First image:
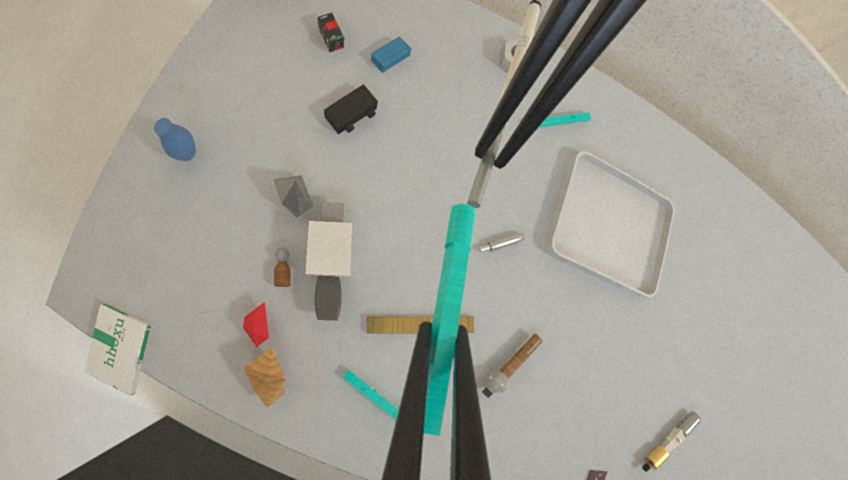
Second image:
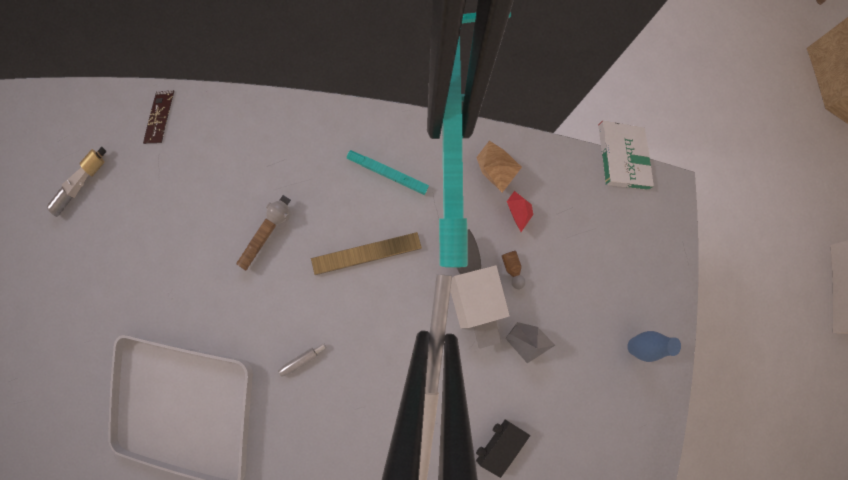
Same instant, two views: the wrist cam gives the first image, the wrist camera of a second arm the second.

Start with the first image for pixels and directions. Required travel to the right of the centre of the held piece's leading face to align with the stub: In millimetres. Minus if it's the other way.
+3

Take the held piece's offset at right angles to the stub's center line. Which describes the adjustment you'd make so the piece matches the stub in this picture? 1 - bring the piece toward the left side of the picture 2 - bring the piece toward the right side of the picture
2

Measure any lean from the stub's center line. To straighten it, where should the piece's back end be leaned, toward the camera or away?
It should be leaned away from the camera.

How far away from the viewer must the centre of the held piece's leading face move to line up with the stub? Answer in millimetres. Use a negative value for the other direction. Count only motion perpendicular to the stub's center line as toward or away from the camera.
0

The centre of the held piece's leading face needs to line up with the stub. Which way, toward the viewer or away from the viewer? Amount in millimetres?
0 mm

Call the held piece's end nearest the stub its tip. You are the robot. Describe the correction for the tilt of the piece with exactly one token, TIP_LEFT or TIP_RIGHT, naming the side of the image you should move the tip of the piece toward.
TIP_RIGHT
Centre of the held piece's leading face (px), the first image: (463, 209)
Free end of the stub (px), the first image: (473, 204)
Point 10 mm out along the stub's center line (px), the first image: (466, 226)
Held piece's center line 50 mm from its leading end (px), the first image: (442, 338)
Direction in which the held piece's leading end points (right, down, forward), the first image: [0.17, -0.88, 0.43]
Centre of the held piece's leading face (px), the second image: (453, 265)
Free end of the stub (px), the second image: (444, 274)
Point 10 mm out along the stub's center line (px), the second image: (447, 245)
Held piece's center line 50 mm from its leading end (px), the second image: (451, 121)
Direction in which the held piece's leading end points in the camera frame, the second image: [0.01, 1.00, 0.06]
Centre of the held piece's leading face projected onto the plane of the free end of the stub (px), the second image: (452, 275)
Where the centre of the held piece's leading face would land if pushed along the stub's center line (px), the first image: (465, 202)

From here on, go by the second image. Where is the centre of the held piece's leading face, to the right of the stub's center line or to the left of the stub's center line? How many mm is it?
Right, 3 mm

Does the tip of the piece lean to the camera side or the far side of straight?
It leans to the far side, by 6°.

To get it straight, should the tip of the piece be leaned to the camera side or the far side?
Lean it 6° to the camera side.
